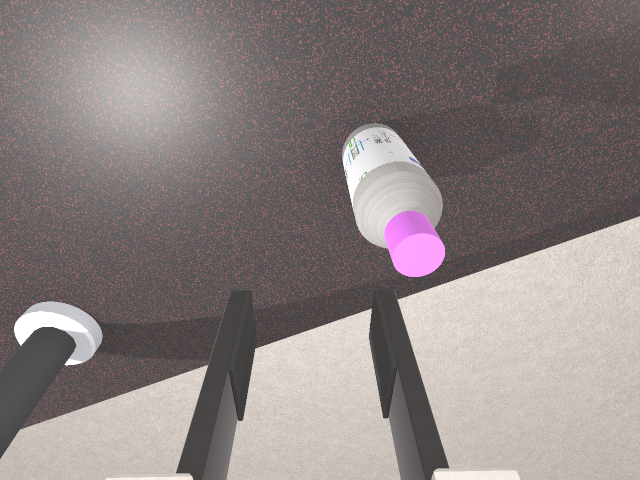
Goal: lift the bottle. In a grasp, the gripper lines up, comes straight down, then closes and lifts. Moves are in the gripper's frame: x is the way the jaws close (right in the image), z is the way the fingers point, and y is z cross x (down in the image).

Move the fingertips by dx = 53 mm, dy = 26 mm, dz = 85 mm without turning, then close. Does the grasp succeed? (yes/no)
yes
